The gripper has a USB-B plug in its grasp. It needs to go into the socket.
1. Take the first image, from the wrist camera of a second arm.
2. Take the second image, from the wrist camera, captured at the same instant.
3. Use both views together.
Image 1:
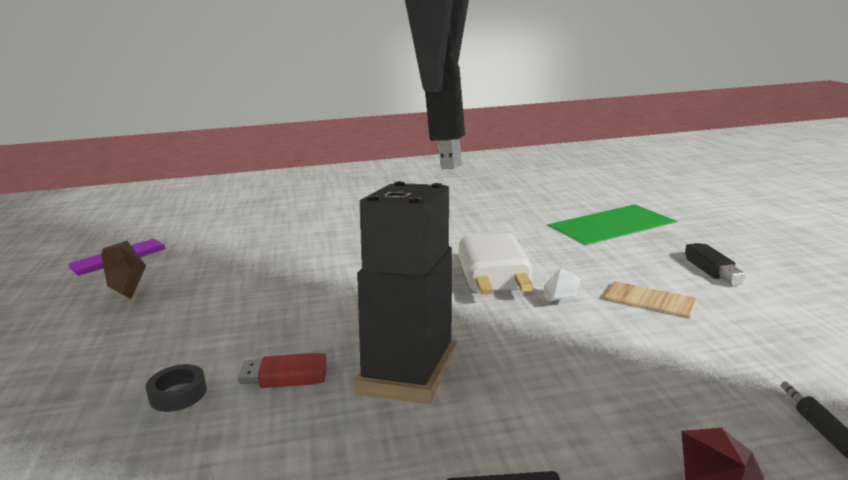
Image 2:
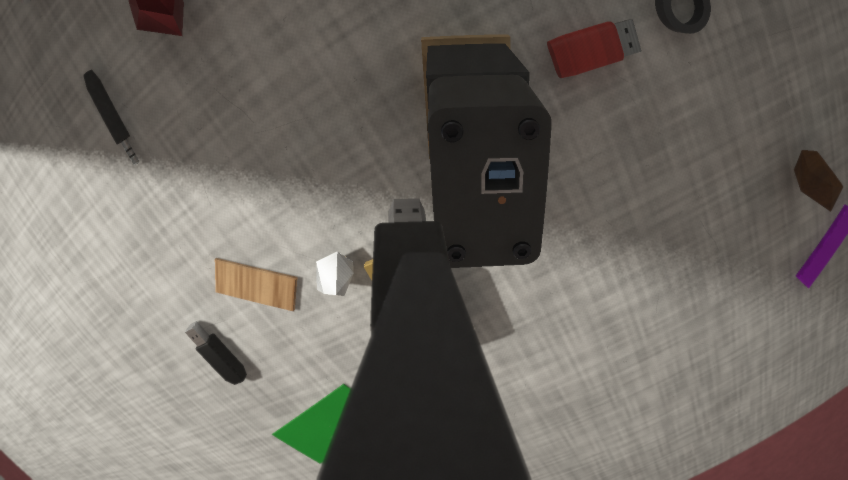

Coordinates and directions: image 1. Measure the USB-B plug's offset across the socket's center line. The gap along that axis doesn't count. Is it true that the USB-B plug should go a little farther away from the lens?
Yes
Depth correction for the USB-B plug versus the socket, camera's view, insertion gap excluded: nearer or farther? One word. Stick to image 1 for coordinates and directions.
farther
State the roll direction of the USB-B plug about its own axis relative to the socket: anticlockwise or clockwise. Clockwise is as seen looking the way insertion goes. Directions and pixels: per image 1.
Clockwise
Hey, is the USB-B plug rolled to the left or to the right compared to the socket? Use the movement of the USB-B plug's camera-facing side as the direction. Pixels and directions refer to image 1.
Left
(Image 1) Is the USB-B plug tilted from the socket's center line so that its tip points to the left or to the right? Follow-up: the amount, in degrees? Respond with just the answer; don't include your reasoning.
Right, 5°
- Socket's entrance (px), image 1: (396, 194)
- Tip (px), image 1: (450, 167)
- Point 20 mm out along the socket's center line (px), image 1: (395, 147)
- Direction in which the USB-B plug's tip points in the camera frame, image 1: [0.10, 0.96, 0.28]
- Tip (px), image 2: (406, 212)
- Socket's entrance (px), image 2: (502, 175)
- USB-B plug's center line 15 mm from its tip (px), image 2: (409, 250)
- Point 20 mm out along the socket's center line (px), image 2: (515, 220)
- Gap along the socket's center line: 12 mm
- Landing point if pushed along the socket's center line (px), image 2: (409, 186)
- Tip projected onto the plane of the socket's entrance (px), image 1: (450, 196)
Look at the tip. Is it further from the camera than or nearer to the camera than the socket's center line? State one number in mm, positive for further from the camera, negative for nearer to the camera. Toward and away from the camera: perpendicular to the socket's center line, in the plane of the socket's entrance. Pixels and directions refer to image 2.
1
